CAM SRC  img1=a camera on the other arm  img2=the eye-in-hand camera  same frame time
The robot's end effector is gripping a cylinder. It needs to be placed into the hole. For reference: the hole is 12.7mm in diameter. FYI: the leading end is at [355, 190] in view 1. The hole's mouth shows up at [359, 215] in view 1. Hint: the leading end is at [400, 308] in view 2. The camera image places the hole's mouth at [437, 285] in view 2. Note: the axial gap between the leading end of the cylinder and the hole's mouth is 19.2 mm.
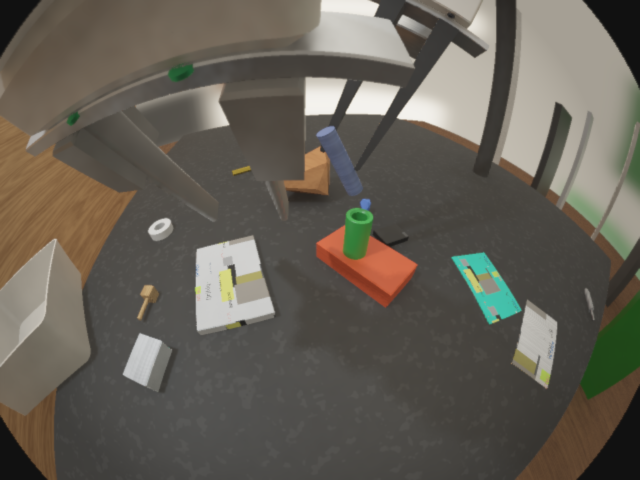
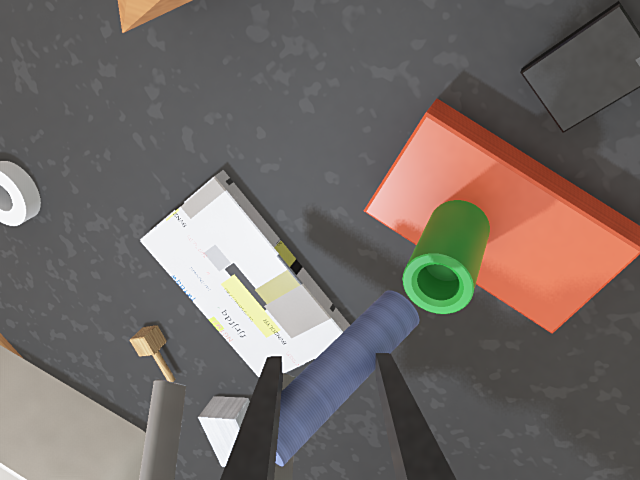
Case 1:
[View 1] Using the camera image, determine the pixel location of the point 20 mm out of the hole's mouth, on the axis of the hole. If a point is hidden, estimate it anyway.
[362, 192]

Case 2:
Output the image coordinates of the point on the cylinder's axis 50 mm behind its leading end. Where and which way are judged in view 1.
[325, 132]

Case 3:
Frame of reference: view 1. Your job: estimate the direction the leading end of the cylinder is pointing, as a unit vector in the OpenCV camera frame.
[0.46, 0.61, 0.64]

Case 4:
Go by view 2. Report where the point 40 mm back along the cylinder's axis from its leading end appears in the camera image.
[296, 413]

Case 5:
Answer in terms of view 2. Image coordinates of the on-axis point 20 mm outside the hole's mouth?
[422, 324]

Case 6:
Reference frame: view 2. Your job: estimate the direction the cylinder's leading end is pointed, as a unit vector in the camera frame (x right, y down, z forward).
[0.69, -0.56, 0.46]

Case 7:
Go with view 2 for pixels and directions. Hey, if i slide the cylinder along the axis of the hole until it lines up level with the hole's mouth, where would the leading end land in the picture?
[416, 272]

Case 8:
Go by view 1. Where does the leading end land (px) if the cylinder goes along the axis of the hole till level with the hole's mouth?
[352, 211]

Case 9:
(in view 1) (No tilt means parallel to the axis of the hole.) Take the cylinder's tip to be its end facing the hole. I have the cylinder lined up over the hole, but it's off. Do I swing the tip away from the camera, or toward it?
Toward the camera.

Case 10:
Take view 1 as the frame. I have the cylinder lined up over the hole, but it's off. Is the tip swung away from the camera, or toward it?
Away from the camera.

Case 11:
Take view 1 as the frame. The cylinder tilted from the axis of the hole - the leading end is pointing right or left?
Right

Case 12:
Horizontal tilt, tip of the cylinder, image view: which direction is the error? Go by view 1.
Right

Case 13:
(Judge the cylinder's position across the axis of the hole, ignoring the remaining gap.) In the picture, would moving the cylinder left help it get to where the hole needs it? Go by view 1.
No

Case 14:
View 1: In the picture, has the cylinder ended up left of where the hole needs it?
Yes

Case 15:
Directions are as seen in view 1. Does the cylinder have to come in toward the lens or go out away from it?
in

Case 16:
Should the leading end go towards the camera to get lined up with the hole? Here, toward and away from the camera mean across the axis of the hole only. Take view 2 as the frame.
No

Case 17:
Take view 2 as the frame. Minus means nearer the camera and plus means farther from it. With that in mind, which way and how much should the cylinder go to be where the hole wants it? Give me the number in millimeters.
+1.5 mm
